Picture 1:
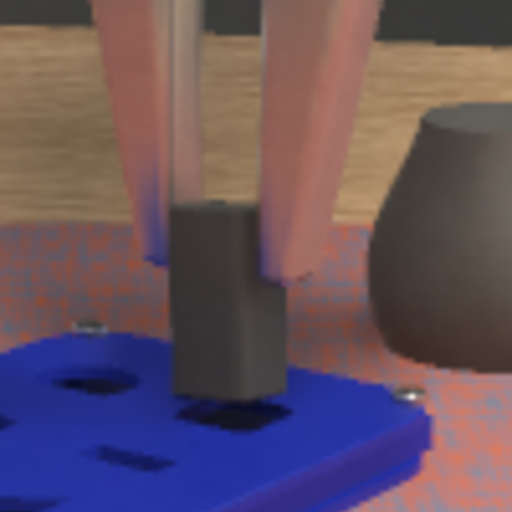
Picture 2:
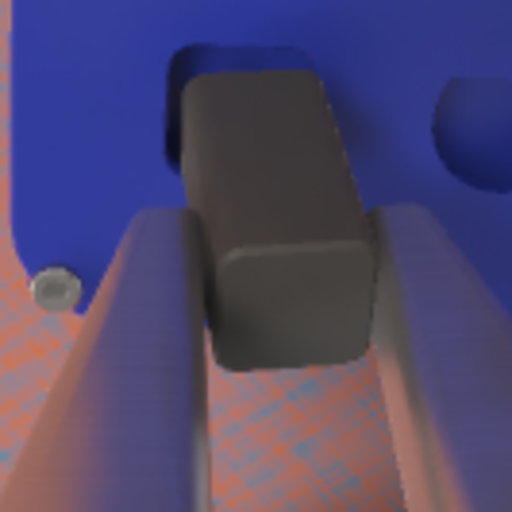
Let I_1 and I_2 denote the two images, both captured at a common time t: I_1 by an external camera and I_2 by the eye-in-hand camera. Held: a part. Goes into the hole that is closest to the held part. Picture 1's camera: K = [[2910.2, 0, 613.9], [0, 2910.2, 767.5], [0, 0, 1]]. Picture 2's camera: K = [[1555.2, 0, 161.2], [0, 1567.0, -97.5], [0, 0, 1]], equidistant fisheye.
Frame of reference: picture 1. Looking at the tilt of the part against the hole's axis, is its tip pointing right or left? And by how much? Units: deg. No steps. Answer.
0°

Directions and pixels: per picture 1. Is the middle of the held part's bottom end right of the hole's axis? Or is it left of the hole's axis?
Left

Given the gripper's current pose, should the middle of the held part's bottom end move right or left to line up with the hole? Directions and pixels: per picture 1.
Right

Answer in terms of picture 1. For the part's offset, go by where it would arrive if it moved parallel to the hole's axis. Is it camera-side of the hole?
No.

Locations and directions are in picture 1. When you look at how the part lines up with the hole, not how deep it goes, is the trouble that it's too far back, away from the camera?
Yes

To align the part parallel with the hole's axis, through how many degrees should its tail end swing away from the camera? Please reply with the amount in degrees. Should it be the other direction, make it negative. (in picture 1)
-9

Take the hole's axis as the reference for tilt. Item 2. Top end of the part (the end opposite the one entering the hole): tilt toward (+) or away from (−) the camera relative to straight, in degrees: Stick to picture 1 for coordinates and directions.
-9°

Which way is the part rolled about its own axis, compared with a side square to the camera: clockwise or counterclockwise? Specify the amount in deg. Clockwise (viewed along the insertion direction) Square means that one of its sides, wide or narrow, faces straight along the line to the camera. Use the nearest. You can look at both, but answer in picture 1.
33° clockwise

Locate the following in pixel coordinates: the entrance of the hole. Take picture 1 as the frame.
(234, 413)

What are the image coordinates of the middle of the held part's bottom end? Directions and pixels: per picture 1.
(229, 394)

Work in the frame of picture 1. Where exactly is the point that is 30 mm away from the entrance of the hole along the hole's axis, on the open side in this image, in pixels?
(232, 232)

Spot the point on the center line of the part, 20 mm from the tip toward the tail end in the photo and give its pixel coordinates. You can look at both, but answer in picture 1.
(227, 271)

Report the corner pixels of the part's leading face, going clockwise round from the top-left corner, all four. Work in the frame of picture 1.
(170, 396), (217, 386), (288, 393), (242, 403)

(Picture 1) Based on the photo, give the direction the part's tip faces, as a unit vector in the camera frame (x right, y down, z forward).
[-0.02, 0.96, 0.27]

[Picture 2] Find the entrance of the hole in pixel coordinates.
(239, 114)

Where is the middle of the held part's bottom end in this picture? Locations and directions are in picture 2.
(251, 128)

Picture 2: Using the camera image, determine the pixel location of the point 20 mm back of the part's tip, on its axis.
(279, 242)

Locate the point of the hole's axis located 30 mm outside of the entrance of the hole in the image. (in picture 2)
(254, 255)

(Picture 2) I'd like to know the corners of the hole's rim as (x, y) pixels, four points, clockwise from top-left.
(170, 44), (316, 50), (304, 179), (164, 175)

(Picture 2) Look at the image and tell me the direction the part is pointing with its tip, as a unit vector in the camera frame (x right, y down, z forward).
[-0.09, -0.43, 0.90]

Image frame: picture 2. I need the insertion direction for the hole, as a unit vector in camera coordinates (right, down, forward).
[0.00, -0.31, 0.95]

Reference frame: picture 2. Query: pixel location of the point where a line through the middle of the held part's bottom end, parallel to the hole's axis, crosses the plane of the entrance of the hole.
(249, 116)

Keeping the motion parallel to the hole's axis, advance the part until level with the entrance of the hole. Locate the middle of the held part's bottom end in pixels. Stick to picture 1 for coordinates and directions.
(229, 411)
